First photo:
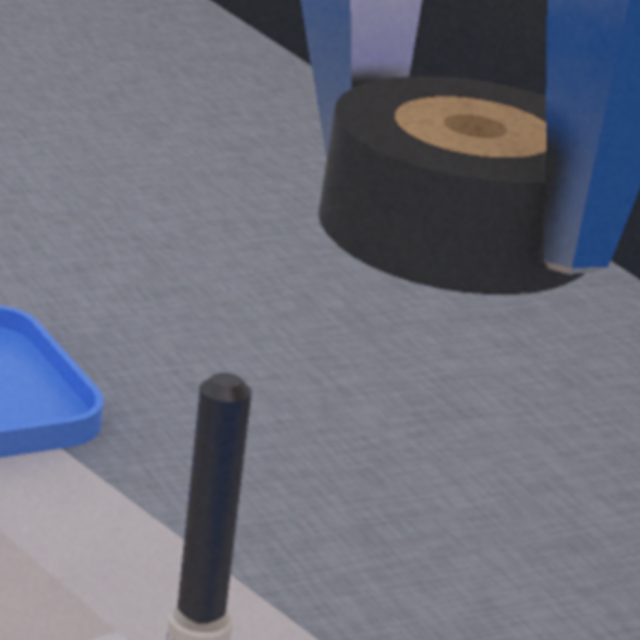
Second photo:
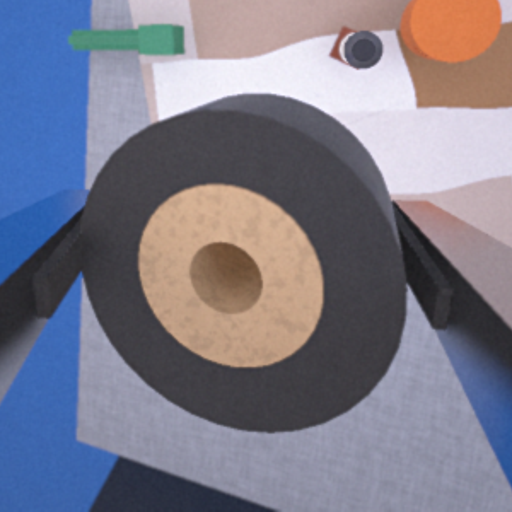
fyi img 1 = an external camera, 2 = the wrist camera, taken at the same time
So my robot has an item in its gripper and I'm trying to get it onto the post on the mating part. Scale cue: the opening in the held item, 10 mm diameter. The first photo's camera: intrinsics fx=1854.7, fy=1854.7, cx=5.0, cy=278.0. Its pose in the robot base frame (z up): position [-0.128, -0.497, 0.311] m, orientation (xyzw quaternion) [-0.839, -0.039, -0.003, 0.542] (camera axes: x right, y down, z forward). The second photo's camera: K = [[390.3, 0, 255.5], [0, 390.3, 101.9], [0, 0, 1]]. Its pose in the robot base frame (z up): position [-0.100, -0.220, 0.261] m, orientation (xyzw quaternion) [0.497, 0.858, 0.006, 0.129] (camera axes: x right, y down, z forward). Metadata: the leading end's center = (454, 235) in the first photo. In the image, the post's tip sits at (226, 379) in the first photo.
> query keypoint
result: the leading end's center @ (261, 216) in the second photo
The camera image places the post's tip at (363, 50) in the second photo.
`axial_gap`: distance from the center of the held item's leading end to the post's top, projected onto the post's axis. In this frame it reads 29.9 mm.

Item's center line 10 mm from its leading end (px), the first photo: (465, 178)
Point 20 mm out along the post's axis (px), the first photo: (238, 272)
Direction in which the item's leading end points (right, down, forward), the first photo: [-0.07, 0.89, 0.45]
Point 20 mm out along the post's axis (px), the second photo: (369, 51)
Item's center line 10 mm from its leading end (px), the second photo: (245, 244)
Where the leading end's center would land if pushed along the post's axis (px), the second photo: (285, 166)
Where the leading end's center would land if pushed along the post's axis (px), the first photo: (427, 398)
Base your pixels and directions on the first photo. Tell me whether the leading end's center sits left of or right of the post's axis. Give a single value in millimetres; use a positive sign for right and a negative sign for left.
34
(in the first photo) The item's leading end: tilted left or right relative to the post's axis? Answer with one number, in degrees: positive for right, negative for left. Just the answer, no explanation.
-1.5
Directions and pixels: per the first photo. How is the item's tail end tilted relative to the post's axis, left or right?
Right
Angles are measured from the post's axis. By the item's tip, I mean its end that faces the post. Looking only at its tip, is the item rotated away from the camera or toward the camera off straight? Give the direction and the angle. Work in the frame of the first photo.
Away from the camera, 1.9°
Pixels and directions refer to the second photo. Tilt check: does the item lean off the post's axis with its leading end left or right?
Right
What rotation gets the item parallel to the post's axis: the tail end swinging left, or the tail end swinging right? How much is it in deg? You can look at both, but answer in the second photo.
2.4° right
